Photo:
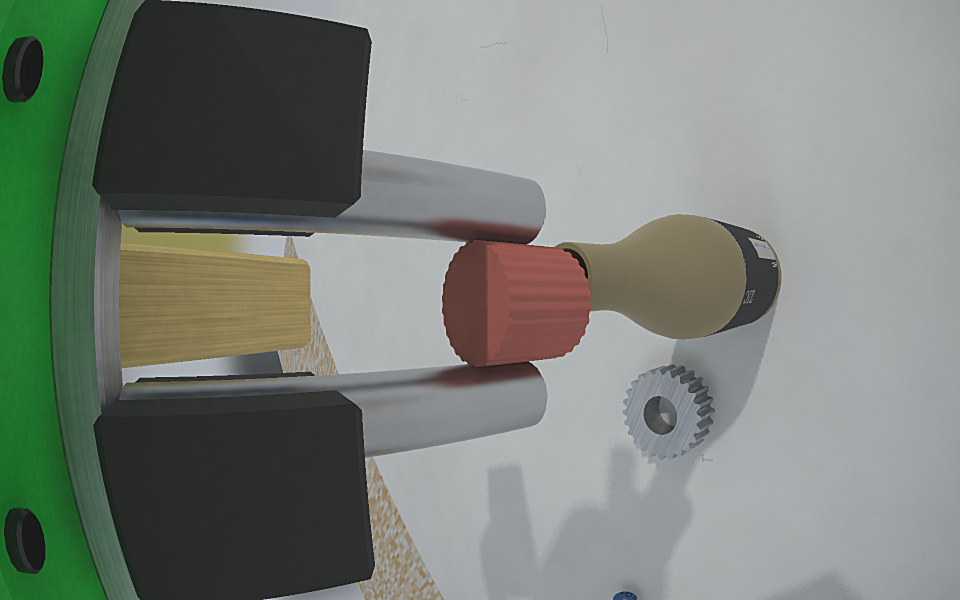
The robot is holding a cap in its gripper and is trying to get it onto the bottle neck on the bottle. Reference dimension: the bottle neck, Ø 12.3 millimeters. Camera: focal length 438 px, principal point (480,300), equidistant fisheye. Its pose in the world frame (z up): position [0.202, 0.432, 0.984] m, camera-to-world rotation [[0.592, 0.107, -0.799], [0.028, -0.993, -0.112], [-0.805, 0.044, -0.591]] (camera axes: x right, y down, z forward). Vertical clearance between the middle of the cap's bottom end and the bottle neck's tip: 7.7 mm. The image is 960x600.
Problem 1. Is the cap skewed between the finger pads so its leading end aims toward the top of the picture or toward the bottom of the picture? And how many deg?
0 degrees

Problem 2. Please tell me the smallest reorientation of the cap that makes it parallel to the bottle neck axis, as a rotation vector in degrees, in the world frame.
[2, 3, 0]

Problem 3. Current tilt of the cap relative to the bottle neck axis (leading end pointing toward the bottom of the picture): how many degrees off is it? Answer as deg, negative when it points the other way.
2

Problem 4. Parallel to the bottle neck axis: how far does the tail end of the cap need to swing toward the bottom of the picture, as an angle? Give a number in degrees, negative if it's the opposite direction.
2

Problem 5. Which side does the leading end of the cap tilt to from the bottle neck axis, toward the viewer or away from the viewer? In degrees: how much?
3 degrees toward

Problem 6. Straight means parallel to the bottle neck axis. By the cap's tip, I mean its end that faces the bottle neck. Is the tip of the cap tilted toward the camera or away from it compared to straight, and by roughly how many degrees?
Toward the camera, 3°

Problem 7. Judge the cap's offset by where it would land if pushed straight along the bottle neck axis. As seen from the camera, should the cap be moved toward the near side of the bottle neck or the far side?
far

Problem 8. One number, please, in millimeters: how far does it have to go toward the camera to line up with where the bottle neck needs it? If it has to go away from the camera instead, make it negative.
-3.6 mm

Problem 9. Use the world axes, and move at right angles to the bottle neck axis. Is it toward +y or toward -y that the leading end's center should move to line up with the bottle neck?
+y

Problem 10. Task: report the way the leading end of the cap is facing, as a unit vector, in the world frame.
[0.05, -0.04, -1.00]

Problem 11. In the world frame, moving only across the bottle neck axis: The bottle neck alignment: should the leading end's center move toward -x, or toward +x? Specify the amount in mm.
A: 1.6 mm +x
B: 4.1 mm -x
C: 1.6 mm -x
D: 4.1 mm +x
B
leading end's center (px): (550,302)
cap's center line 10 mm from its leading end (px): (496,303)
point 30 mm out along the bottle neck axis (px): (405,280)
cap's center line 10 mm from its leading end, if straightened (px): (499,306)
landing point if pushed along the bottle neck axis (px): (582,300)
